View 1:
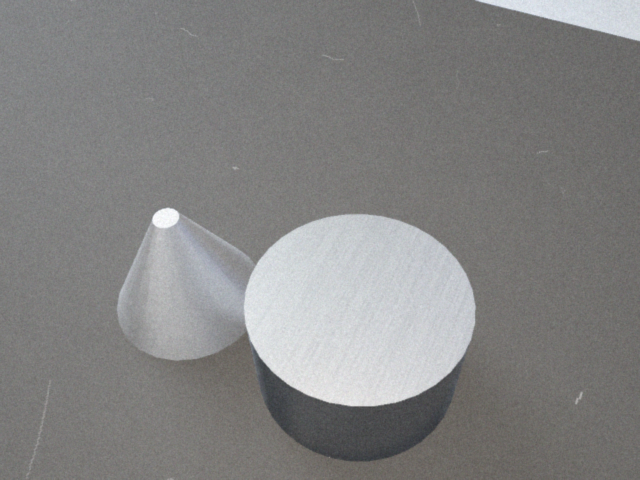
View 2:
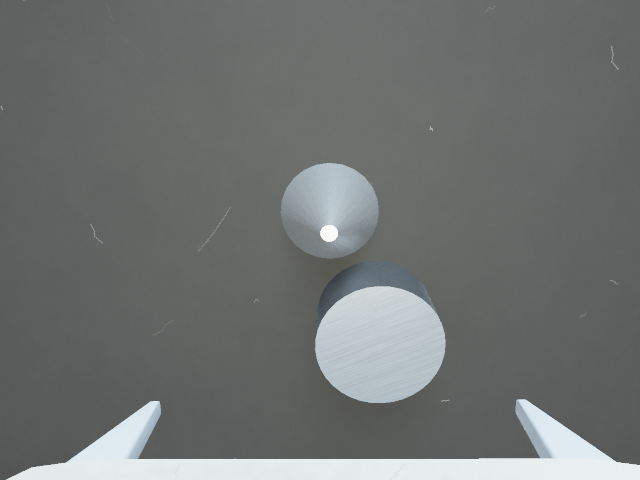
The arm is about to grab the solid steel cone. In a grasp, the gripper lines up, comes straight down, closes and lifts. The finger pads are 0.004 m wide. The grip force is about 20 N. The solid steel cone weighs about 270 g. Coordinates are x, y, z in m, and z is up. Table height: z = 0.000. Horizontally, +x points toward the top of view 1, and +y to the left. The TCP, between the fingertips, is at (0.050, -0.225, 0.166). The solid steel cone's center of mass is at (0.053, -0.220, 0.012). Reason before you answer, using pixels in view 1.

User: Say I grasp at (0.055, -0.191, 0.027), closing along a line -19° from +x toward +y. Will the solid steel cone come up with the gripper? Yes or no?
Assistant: Open fingertips: (12, 345) and (152, 163)
Their height above the table: 0.027 m
Way in: clear.
Between the pads: nothing. They close 0.014 m to the side of it.
Answer: No
